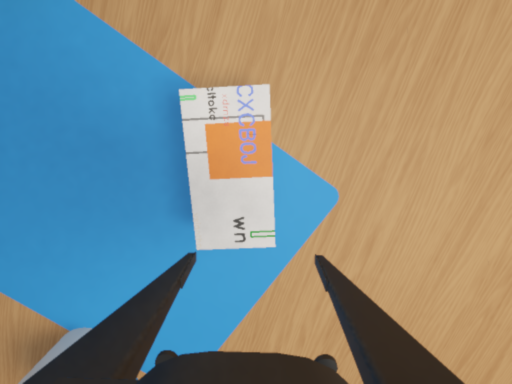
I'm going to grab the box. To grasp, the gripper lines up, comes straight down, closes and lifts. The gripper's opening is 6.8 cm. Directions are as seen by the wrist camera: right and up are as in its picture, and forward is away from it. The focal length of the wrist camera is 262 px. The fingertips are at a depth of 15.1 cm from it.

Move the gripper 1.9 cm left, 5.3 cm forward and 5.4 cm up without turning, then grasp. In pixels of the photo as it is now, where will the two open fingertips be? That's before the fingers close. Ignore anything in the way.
[187, 170] and [274, 172]

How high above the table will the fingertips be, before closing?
2.2 cm

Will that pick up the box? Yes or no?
Yes
